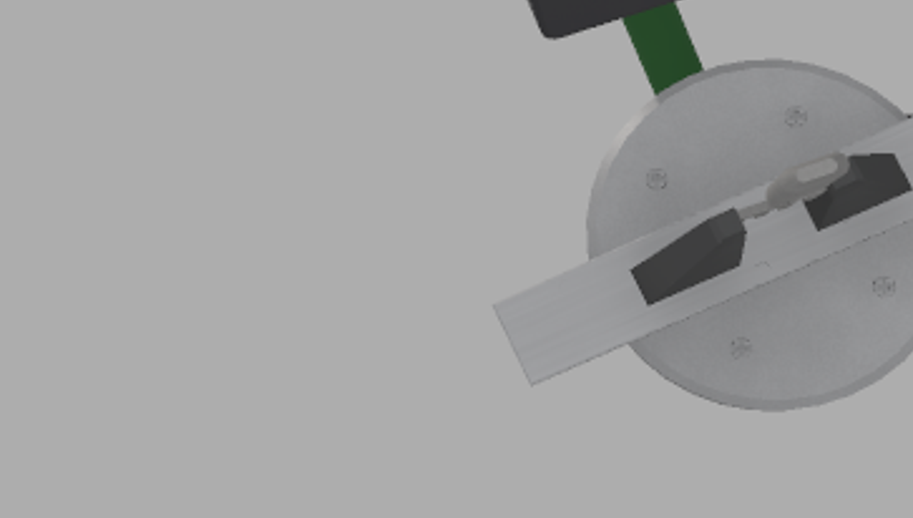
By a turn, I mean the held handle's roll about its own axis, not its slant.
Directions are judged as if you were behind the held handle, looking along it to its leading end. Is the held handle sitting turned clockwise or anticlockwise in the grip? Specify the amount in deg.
anticlockwise, 5°
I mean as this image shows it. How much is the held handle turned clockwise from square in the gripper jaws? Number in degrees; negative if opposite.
5
